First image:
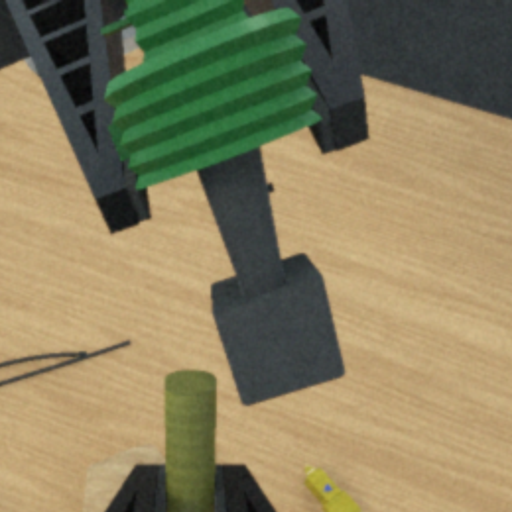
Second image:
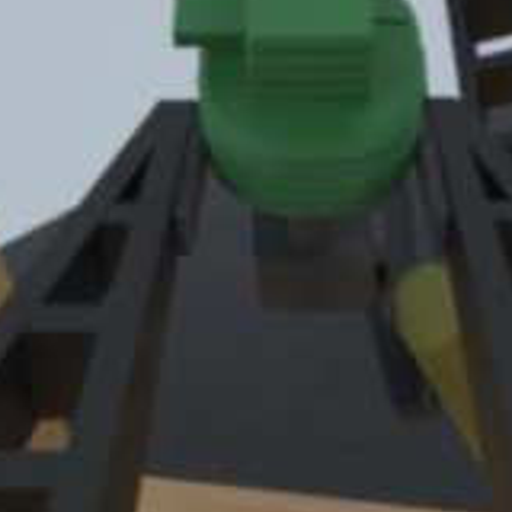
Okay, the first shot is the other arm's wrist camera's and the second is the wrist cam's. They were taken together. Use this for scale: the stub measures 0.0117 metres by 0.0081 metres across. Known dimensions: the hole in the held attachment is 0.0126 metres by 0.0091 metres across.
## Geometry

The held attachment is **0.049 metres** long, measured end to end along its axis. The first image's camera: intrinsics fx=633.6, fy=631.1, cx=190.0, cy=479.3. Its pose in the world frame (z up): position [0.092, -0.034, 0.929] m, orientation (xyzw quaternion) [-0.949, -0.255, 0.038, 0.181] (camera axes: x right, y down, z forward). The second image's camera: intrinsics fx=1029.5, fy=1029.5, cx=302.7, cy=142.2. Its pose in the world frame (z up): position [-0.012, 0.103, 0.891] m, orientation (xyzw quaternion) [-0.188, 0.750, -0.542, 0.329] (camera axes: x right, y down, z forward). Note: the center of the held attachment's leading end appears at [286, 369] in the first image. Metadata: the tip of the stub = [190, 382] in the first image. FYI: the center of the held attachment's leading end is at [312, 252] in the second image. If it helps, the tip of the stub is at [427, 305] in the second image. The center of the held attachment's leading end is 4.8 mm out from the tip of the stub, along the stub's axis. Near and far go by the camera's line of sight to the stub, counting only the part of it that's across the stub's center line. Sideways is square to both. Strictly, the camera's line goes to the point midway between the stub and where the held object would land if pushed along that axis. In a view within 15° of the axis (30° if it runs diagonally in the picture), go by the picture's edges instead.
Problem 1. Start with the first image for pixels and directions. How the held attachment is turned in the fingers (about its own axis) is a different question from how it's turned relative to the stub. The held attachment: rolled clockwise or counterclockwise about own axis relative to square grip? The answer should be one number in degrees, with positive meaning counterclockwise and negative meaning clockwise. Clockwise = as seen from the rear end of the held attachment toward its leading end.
0.0
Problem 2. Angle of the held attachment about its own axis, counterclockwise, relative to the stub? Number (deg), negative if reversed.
-0.9
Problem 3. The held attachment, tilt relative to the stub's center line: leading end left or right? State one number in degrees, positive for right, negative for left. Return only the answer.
18.9
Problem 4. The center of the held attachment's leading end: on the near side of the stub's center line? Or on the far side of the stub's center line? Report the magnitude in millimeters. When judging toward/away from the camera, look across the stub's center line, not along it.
6.9 mm to the near side
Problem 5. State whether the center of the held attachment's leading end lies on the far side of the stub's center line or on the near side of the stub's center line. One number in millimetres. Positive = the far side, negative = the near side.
-6.9
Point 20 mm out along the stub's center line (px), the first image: [190, 247]
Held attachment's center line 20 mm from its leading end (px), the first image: [246, 227]
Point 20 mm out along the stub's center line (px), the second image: [383, 225]
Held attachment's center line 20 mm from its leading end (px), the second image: [311, 162]
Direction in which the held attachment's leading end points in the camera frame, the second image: [0.01, 0.60, 0.80]
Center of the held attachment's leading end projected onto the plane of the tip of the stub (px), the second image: [323, 269]
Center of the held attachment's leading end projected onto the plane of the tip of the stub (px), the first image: [284, 401]
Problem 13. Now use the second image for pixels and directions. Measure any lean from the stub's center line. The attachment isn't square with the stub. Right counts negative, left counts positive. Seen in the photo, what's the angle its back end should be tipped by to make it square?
17.1°
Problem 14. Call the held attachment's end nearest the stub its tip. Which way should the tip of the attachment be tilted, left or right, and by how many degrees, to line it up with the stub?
Right, 17.1 degrees
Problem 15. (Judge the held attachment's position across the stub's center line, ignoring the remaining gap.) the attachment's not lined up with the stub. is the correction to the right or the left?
to the right
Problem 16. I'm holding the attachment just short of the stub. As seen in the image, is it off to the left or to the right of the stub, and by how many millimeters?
To the left, 9.1 mm
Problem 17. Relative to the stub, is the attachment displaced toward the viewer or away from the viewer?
Away from the viewer
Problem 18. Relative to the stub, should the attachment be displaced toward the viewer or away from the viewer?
Toward the viewer
